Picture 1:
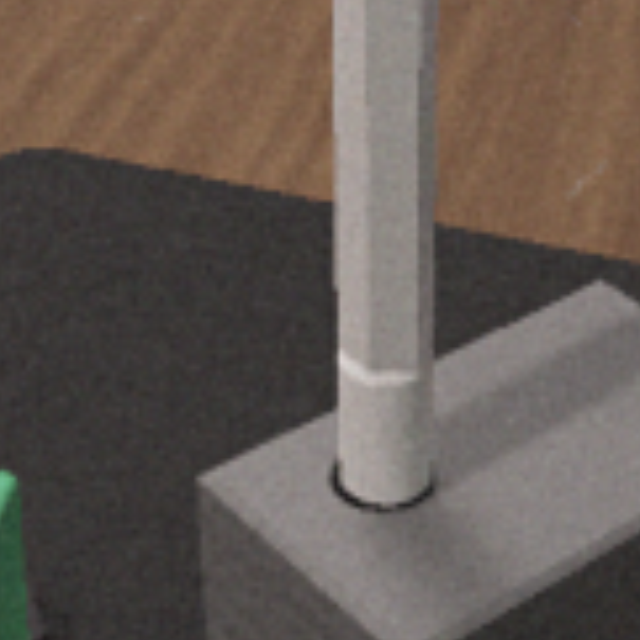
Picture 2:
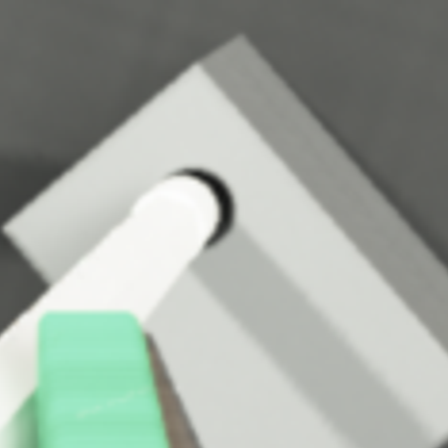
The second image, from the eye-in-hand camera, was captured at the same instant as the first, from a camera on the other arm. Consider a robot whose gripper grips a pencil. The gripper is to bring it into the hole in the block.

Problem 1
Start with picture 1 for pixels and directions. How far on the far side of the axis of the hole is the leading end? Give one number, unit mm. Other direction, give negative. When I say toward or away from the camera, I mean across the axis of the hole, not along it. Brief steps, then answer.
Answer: Leading end at [386, 483], hole at [383, 475]
Gap along the axis ≈ 0.2 mm
Pushed straight in, it lands at [386, 485]
Its miss has a component of 9.8 px toward the camera
Scale that way ≈ 8.09 px/mm
Offset = 9.8 / 8.09 = 1.2 mm
Final answer: -1.2

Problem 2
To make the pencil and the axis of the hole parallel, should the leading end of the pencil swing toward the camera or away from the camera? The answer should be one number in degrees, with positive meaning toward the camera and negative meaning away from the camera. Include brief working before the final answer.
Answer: Leading end at [386, 483]
30 mm back along its center line: [385, 158]
If it were straight, that would be at [385, 155]
The difference has a component of 3.4 px toward the camera
At about 6.99 px/mm, that's 3.4 / 6.99 = 0.5 mm
Its rear end leans asin(0.5 / 30) = 1° that way, so its leading end points away from the camera
Final answer: 1
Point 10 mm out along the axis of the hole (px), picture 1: [383, 374]
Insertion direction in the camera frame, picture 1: [-0.01, 0.86, 0.51]
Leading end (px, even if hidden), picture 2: [182, 211]
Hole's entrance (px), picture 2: [194, 209]
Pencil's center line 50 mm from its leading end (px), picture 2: [109, 292]
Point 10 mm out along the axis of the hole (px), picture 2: [184, 222]
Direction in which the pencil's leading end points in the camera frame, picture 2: [0.23, -0.02, 0.97]
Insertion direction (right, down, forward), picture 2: [0.22, -0.02, 0.98]
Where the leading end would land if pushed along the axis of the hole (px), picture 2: [182, 211]

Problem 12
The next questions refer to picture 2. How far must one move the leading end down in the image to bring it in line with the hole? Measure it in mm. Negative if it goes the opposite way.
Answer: -0.3
